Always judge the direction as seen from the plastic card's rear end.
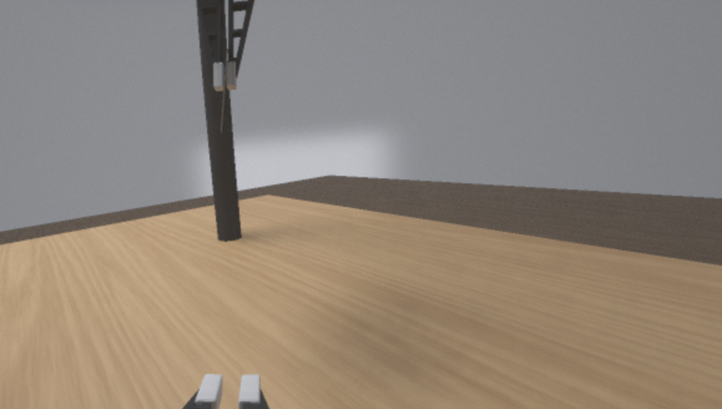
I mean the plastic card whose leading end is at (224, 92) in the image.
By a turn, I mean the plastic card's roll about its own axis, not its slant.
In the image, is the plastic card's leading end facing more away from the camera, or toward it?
toward

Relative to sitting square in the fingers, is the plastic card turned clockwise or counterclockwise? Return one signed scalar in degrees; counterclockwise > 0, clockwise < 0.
11
